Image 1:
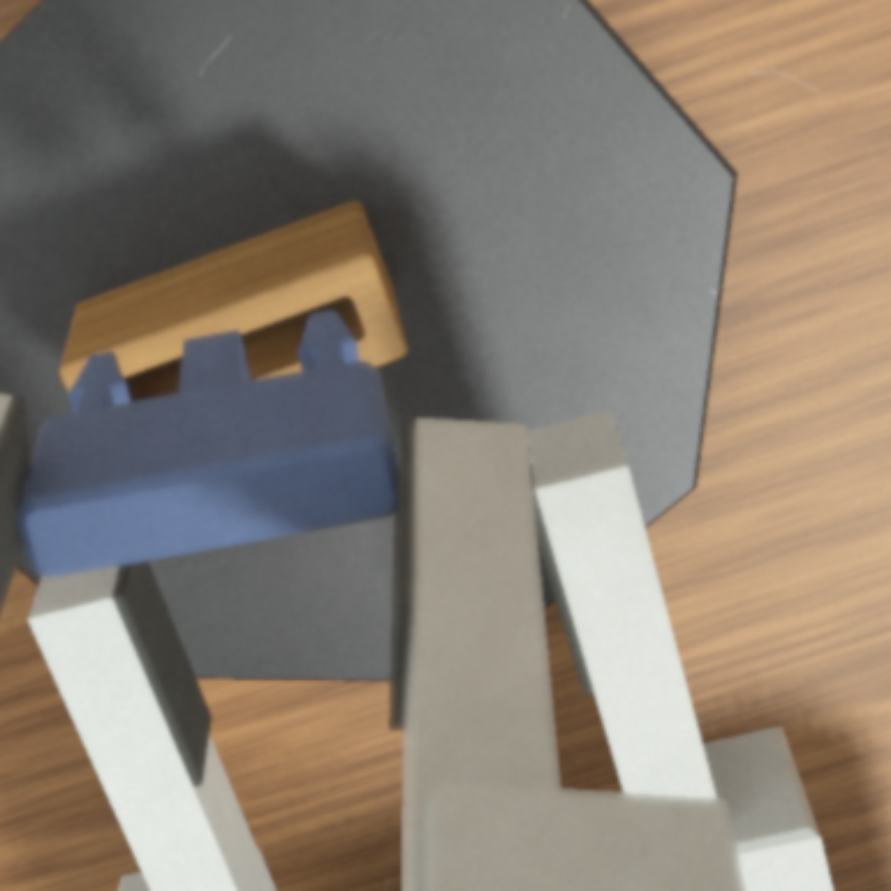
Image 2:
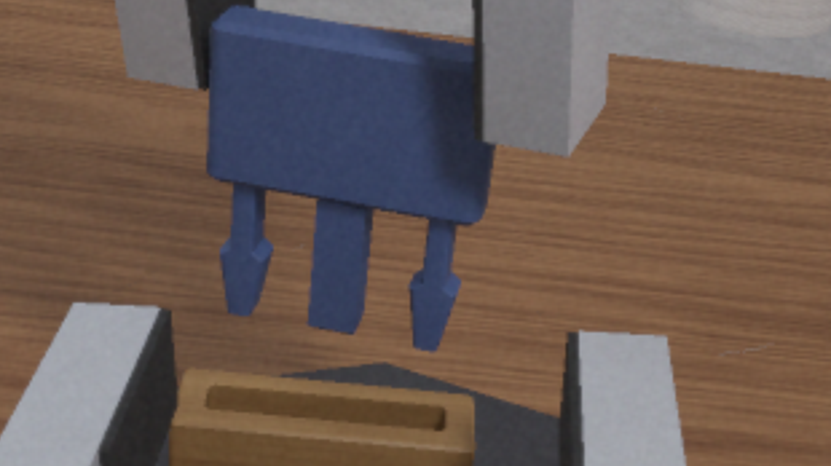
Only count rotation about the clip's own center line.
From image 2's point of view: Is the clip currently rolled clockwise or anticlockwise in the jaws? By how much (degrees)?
13° anticlockwise
